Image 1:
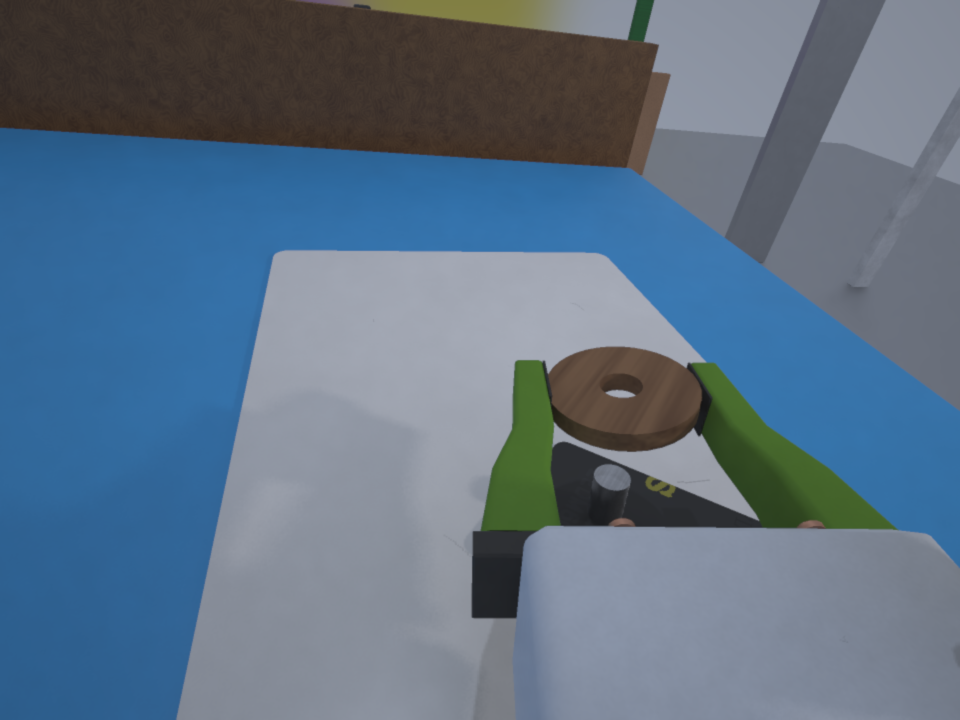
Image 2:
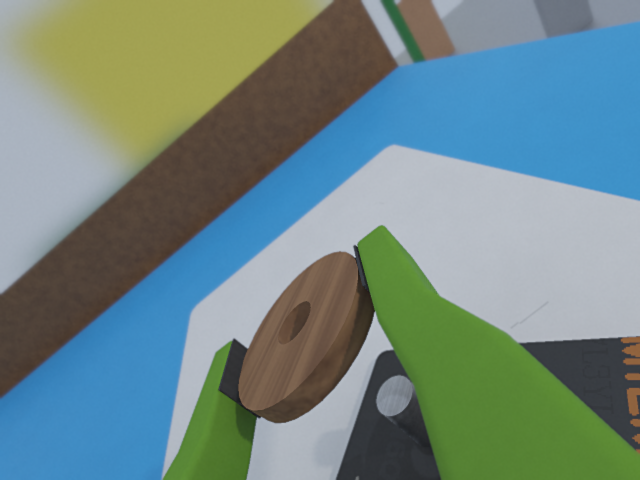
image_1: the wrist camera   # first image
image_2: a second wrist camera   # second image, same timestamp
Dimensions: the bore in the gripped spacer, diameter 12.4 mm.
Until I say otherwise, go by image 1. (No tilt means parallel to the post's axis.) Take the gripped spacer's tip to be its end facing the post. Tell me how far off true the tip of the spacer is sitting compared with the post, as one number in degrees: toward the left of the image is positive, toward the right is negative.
-5°
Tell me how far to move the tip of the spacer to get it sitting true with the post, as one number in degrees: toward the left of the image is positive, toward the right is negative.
5°
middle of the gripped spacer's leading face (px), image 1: (619, 402)
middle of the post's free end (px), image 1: (612, 477)
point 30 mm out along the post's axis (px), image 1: (627, 404)
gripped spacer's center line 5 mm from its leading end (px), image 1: (620, 388)
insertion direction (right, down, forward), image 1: [-0.02, 0.84, 0.53]
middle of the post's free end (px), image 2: (393, 395)
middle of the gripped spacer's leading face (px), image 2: (313, 335)
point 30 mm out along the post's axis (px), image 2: (323, 332)
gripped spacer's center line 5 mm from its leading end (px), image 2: (298, 325)
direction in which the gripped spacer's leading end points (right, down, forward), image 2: [0.74, 0.60, 0.29]
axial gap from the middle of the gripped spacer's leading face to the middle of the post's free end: 31 mm
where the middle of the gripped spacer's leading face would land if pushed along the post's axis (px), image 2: (386, 399)
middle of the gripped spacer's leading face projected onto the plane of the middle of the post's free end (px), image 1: (604, 477)
